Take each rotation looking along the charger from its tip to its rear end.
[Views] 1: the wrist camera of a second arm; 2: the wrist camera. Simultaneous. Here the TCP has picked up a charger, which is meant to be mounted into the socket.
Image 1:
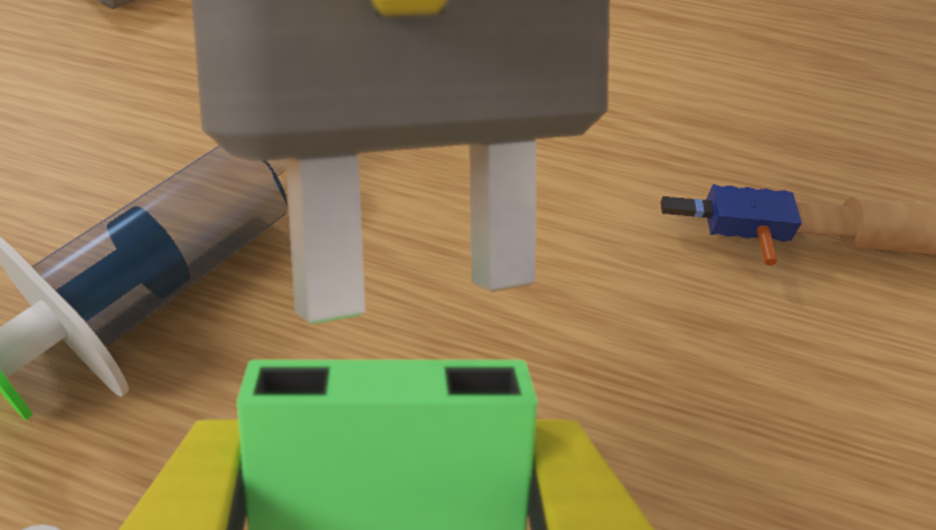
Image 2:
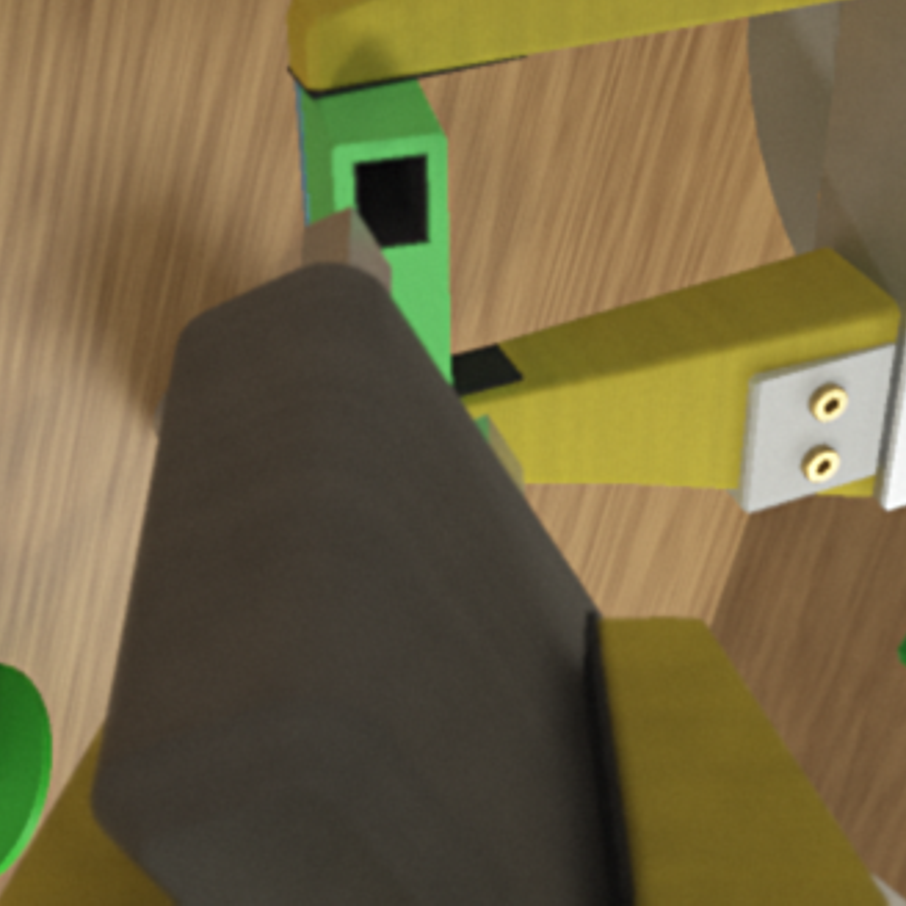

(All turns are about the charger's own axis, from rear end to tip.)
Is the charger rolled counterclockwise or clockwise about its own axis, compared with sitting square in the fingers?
clockwise

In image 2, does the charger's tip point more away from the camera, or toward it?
away
